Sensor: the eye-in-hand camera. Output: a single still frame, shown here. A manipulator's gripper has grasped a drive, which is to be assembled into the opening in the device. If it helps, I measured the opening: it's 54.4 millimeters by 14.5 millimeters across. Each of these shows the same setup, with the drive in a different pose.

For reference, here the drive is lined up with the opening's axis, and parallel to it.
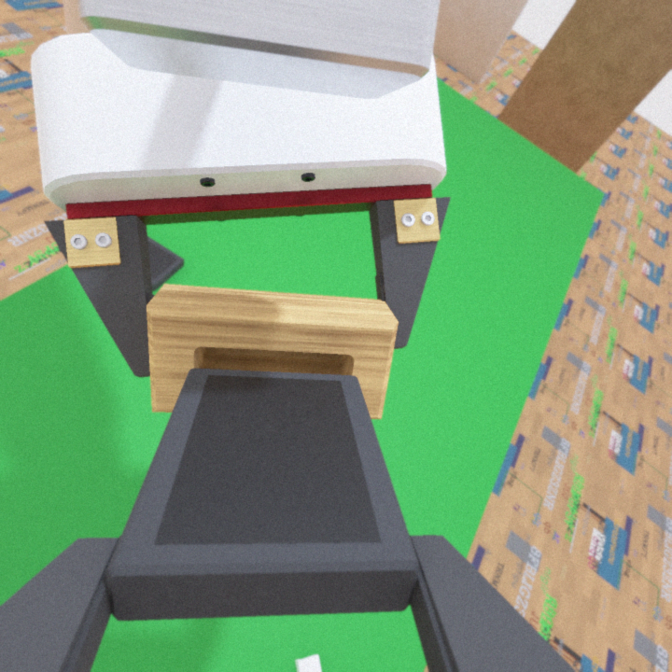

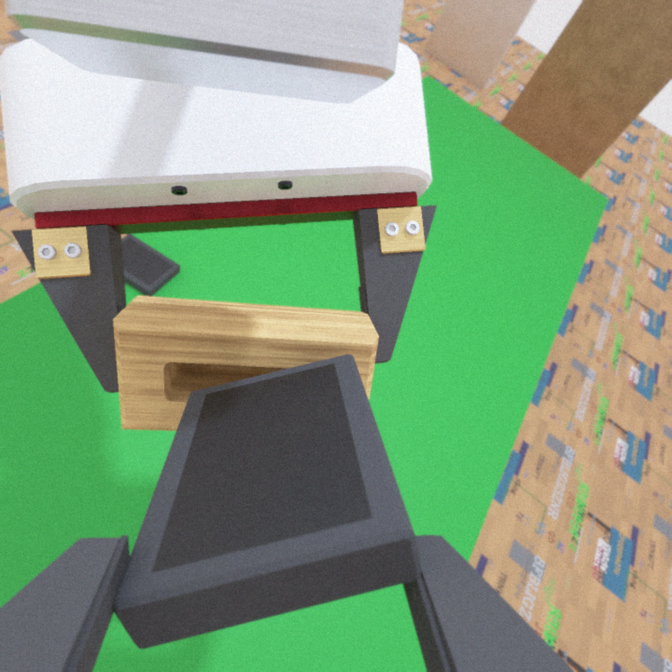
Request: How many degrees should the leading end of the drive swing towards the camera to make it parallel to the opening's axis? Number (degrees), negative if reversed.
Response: 0
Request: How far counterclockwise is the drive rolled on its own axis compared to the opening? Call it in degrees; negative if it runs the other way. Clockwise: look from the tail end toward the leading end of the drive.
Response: 18
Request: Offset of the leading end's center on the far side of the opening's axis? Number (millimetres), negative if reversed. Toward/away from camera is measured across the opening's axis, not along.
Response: -3.0
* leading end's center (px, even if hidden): (276, 388)
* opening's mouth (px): (249, 385)

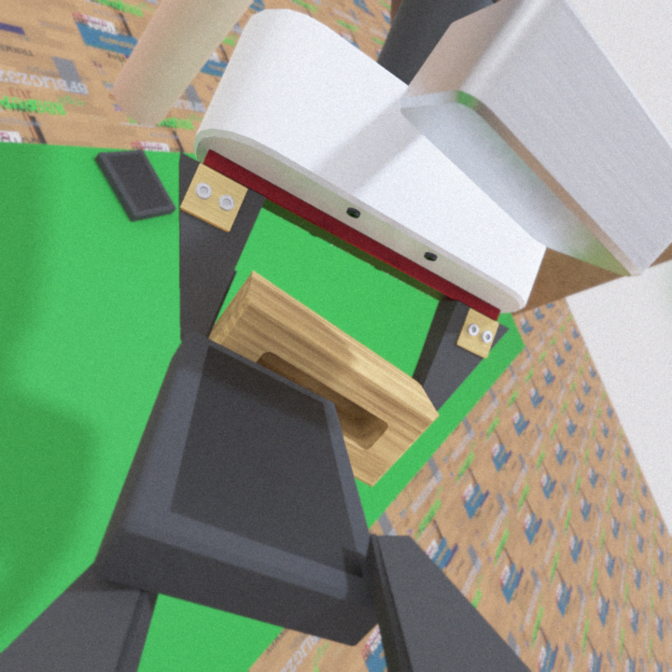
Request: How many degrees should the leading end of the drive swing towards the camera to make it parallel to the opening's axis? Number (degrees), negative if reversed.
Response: -1
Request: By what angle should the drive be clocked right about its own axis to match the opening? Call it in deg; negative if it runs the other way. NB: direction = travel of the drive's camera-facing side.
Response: 3
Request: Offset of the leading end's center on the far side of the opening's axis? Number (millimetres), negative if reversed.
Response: -14.2
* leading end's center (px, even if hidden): (257, 382)
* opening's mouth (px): (319, 404)

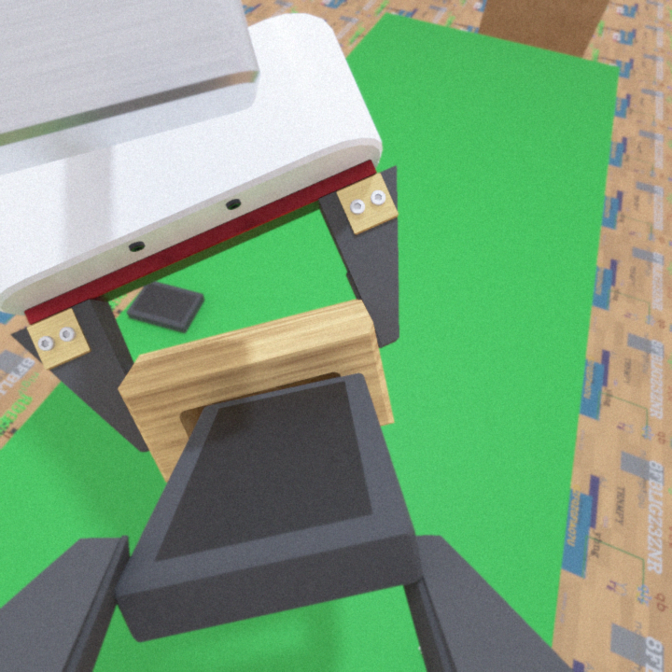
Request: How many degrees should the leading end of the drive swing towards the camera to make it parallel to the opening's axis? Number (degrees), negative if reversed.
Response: 7
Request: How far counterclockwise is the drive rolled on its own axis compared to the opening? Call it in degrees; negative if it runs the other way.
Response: -2
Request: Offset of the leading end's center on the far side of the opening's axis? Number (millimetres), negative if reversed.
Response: -2.8
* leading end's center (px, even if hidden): (287, 405)
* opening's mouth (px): (264, 409)

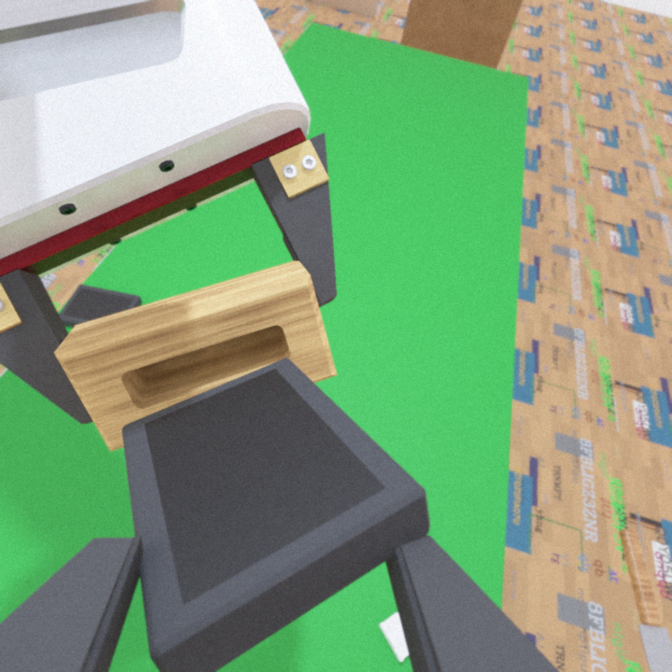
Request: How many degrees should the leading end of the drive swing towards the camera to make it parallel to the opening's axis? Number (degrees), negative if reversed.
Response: 3
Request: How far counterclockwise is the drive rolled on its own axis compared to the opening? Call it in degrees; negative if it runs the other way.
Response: -2
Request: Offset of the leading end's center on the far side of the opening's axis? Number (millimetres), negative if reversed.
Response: 5.4
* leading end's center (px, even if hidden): (216, 405)
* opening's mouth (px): (209, 366)

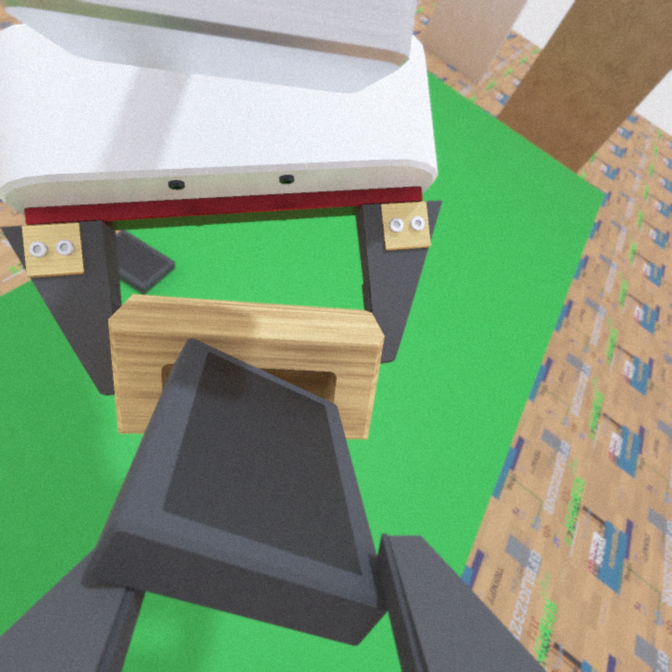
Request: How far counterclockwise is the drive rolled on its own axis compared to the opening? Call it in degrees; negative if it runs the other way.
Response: -26
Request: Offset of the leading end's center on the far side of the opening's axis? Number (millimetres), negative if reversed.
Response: -0.8
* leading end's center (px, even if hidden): (259, 387)
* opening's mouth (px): (250, 388)
